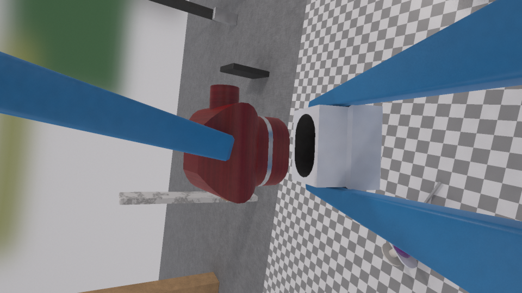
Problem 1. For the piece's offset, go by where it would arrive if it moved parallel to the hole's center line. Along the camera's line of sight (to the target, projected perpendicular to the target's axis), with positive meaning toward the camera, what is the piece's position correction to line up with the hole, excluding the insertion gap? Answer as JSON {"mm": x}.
{"mm": -11.3}
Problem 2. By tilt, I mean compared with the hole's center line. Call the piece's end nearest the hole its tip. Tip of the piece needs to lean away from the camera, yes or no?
No
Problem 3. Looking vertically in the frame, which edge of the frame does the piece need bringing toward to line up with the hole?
The top edge
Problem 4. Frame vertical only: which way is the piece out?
Toward the bottom
